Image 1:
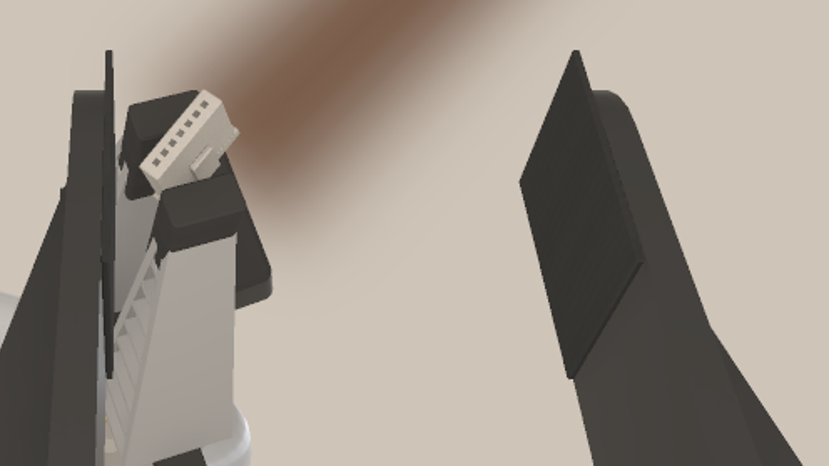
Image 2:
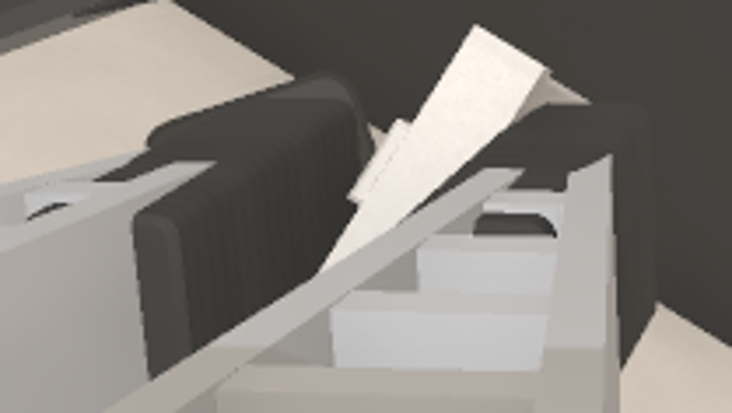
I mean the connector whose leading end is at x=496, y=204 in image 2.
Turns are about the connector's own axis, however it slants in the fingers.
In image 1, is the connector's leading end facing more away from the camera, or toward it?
toward

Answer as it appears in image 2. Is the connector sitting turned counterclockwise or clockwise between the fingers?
clockwise

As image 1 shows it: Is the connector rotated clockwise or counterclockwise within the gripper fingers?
counterclockwise

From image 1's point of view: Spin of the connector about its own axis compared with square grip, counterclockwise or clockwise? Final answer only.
counterclockwise
